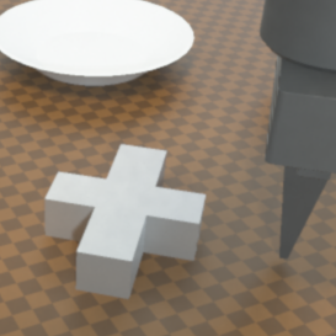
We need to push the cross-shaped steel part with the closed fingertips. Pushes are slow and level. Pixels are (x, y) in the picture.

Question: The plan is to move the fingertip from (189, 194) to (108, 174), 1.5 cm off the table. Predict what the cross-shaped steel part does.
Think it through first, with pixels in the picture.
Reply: In the picture, it goes mostly left.
The center of mass is at (124, 215). Projected to the push's height, it's at (124, 210).
The push's line passes above the center of mass.
Pushing left, above the center of mass, turns it counterclockwise.
Answer: It slides, and turns counterclockwise by about 30° (seen from above).
